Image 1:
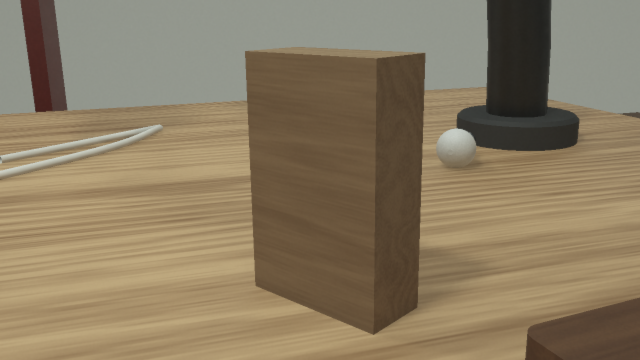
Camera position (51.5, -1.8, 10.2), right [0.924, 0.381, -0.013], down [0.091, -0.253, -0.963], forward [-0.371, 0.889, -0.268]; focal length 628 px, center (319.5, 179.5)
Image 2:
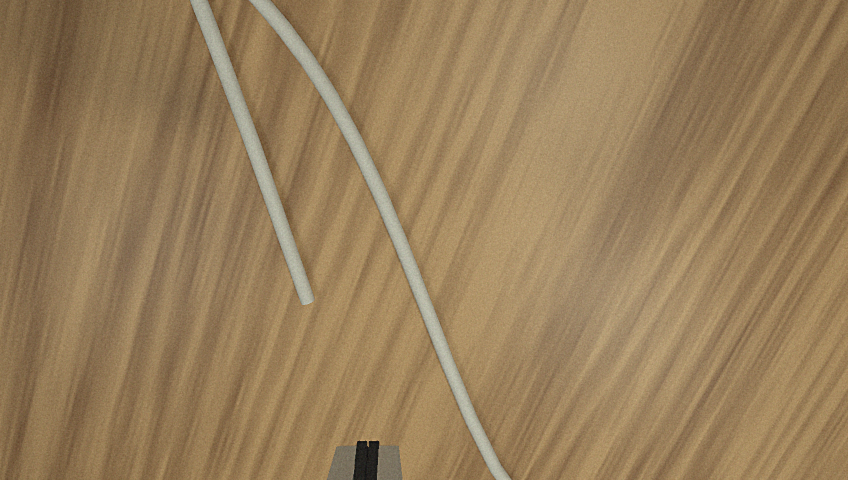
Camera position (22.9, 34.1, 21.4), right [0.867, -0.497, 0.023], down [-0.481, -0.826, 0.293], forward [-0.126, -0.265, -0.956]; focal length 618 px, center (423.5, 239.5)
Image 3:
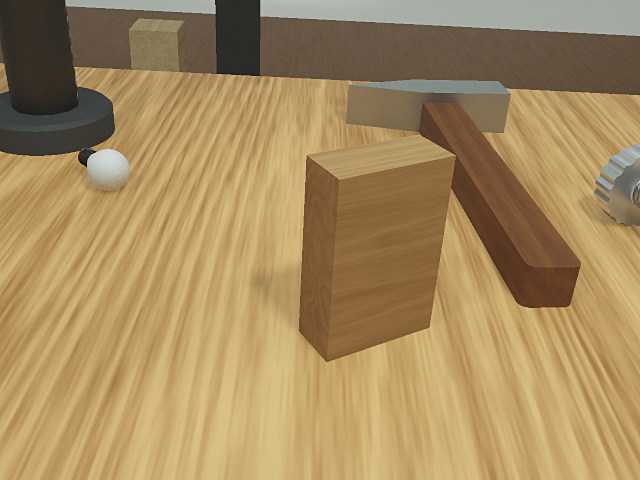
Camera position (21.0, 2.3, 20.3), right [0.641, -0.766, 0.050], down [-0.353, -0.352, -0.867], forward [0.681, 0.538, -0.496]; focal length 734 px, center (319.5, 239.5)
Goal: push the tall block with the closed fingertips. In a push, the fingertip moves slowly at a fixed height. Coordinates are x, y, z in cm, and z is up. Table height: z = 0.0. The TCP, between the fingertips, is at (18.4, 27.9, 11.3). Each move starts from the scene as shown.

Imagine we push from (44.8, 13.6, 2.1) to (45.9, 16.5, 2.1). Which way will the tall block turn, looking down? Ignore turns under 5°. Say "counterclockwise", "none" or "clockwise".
counterclockwise

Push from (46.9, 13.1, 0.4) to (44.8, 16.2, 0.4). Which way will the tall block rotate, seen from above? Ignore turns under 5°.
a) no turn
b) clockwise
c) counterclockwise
c

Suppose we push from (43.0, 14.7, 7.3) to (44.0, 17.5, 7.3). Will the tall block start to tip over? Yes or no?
Yes

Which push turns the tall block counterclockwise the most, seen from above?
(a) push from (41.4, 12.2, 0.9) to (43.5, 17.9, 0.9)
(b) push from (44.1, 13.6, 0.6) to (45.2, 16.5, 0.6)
(b)
